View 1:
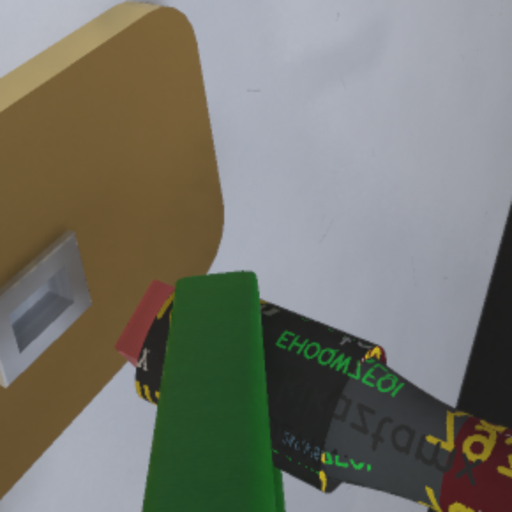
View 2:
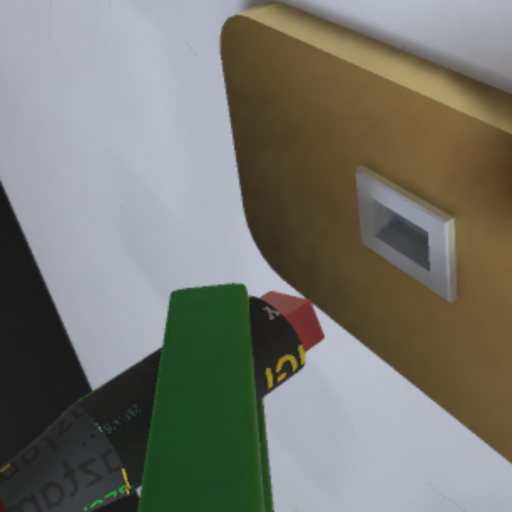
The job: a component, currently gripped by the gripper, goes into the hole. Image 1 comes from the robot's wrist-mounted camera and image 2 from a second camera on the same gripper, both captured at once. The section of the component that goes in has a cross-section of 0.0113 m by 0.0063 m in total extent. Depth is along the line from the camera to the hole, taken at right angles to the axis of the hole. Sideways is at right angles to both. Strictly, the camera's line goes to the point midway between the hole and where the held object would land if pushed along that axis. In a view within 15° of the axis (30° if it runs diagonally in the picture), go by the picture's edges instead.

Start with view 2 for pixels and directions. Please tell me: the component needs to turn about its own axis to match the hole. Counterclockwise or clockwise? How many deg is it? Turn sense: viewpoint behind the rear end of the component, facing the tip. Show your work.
Across its tip, its midline runs from (290, 295) to (305, 330)
Matched to the hole, that would run from (295, 297) to (300, 327)
So it's rolled about 24° counterclockwise
Answer: 24 degrees clockwise
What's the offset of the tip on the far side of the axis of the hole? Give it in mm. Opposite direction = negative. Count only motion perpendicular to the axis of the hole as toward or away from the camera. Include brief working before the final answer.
View 2: tip at (298, 312), hole at (399, 233)
View 1: tip at (142, 321), hole at (42, 308)
Let g be the gap along the axis, d the offset away from view 2's camera, and s the offset downward in view 2
s ≈ 2.0 mm
In view 2 it looks 20.1 mm out along the axis: 0.85 g + 0.53 d = 20.1
In view 1 it looks -3.9 mm across the axis (down is positive): -0.98 d + 0.2 s = -3.9
Solving: g = 20.9 mm, d = 4.4 mm
Answer: 4.4
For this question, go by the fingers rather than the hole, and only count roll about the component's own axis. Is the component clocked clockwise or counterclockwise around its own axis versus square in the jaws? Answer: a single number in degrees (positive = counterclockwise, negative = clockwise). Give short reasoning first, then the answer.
Across its tip, its midline runs from (290, 295) to (305, 330)
Square in the fingers, that would run from (295, 297) to (300, 327)
So it's rolled about 24° counterclockwise
Answer: 24
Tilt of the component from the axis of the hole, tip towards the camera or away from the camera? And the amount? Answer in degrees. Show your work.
If it were straight, the component would be seen about 66° from end-on
It's seen about 65° from end-on
Its rear end leans 66 - 65 = 1° towards the camera, so its tip points away from the camera
Answer: 1 degree away
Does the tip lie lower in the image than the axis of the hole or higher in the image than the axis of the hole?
lower
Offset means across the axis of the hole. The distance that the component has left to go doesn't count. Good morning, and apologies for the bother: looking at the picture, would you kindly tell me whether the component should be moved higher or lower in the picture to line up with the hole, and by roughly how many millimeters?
Higher, by 2.0 mm
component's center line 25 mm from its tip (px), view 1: (281, 384)
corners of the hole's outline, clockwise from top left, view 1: (8, 315), (65, 264), (74, 301), (19, 353)
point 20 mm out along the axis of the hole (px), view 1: (136, 349)
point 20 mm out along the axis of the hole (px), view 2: (306, 291)
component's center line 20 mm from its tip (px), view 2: (194, 383)
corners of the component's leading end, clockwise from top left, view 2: (272, 291), (310, 299), (324, 336), (286, 324)
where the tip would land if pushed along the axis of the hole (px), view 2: (394, 252)
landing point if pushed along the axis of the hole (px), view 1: (43, 280)
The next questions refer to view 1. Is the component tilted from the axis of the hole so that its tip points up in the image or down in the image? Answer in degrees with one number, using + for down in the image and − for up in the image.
-1
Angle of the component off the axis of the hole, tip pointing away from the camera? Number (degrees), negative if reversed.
2
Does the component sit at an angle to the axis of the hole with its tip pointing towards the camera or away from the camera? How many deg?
2 degrees away
